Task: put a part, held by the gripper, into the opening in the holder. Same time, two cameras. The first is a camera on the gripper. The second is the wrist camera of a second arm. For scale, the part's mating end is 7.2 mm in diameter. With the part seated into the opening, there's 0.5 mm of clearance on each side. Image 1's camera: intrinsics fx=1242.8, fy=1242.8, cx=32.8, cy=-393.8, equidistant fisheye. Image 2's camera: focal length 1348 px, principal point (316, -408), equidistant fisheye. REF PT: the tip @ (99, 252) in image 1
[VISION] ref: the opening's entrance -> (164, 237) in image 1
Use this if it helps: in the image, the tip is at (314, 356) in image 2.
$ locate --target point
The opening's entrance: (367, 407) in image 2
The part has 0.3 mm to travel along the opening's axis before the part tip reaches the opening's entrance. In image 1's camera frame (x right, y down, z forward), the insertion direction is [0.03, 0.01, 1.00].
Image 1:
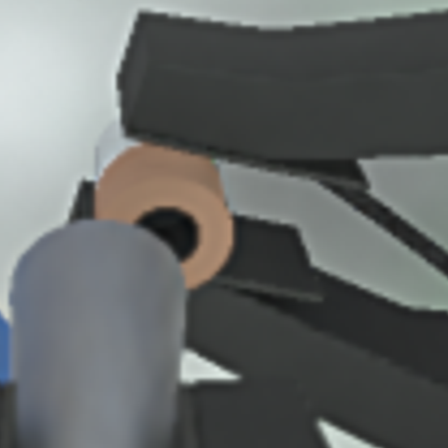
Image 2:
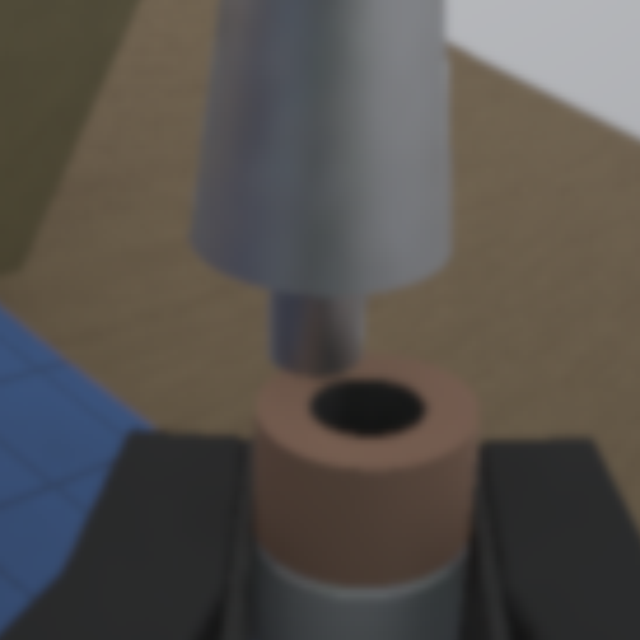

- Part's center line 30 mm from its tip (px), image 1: (95, 390)
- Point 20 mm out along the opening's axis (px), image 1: (177, 325)
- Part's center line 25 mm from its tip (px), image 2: (329, 56)
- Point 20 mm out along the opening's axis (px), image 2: (379, 164)
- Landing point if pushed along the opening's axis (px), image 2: (314, 359)
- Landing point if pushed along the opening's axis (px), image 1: (98, 251)
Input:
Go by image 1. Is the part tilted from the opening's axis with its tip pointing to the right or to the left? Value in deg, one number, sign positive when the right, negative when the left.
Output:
1
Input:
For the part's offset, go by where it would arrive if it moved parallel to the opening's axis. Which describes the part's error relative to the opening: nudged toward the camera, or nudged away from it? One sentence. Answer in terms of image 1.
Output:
It's nudged away from the camera.
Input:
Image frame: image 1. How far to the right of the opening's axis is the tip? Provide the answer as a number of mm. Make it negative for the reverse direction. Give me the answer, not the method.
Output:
-7.9
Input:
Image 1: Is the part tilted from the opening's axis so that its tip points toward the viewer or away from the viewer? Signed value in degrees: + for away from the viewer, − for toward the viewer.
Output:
1
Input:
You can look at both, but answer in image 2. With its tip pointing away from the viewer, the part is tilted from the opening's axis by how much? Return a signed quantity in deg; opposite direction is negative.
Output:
-2
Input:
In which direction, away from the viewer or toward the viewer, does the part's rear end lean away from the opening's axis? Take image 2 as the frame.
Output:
Away
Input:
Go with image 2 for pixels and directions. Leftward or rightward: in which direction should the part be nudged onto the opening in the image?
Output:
Rightward
